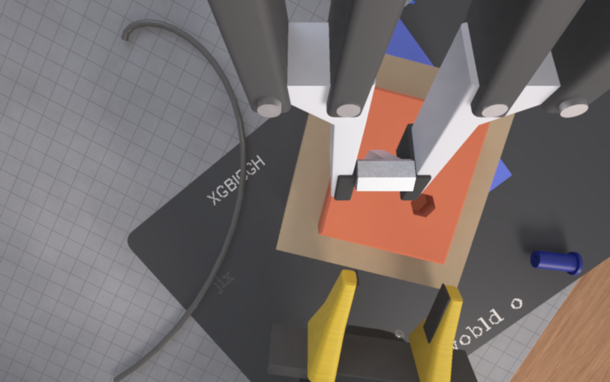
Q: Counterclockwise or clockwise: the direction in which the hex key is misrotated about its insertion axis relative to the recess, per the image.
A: counterclockwise

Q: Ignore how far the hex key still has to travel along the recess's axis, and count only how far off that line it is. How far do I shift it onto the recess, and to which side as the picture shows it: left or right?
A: 20.7 mm to the right

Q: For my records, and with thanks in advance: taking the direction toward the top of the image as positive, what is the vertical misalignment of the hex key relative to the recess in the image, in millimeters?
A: +18.1 mm
